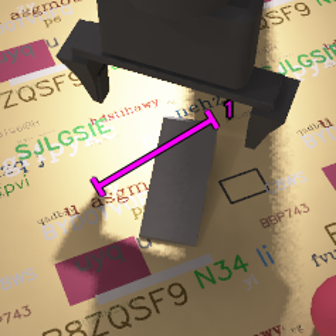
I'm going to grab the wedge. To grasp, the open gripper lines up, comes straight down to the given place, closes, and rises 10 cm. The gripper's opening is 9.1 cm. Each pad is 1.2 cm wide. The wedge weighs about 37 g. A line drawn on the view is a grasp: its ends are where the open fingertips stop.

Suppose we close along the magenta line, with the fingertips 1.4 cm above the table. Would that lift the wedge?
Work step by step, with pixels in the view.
Open fingertips: (97, 186) and (212, 119)
Way in: clear.
The fingers overlap it by 1.2 cm from their tips.
They meet a corner or a slope.
That's too steep for friction to hold.
Answer: No.
